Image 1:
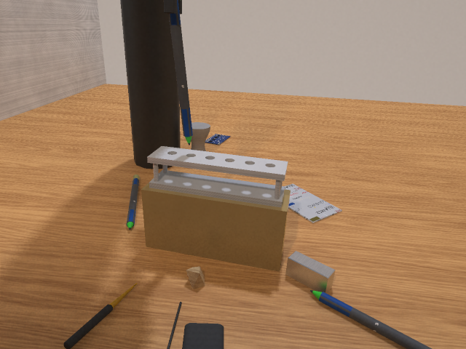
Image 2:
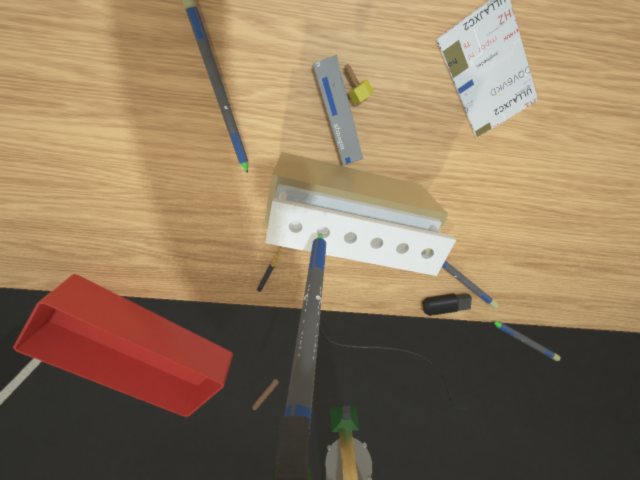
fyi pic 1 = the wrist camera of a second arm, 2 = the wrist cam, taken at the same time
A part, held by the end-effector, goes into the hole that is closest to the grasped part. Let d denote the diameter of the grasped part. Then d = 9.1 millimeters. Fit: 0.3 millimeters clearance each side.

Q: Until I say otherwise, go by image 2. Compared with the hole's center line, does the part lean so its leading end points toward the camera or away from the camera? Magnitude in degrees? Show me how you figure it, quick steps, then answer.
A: If it were straight, the part would be seen about 30° from end-on
It's seen about 35° from end-on
Its rear end leans 35 - 30 = 5° away from the camera, so its leading end points toward the camera
Answer: 5 degrees toward
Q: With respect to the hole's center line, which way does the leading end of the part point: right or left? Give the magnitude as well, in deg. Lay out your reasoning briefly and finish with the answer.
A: Leading end at (320, 234)
50 mm back along its center line: (313, 287)
If it were straight, that would be at (321, 281)
The difference has a component of 8.3 px left
At about 1.92 px/mm, that's 8.3 / 1.92 = 4.3 mm
Its rear end leans asin(4.3 / 50) = 5° that way, so its leading end points right
Answer: 5 degrees right
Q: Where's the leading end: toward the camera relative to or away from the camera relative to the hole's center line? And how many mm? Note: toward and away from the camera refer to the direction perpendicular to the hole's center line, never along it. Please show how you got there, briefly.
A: Image 2: leading end at (320, 234), hole at (323, 232)
Image 1: leading end at (189, 145), hole at (191, 155)
Let g be the gap along the axis, d the offset away from image 2's camera, and s the offset to the right in image 2
s ≈ -1.8 mm
In image 2 it looks 0.9 mm out along the axis: 0.49 g + 0.87 d + 0.01 s = 0.9
In image 1 it looks 10.0 mm out along the axis: 0.93 g - 0.36 d - 0.03 s = 10.0
Solving: g = 9.1 mm, d = -4.1 mm
Answer: 4.1 mm toward
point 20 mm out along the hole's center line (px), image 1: (190, 136)
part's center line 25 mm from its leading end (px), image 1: (186, 121)
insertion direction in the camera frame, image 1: [-0.04, 0.91, 0.41]
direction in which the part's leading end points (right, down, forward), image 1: [0.04, 0.87, 0.49]
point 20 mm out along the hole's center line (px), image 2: (324, 247)
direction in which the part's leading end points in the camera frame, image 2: [0.07, -0.56, 0.82]
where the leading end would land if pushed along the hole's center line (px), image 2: (320, 227)
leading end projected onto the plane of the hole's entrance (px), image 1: (189, 153)
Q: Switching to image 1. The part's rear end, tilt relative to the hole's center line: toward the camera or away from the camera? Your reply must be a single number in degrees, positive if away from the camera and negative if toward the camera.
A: -4
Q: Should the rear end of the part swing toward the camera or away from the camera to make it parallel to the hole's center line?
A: away
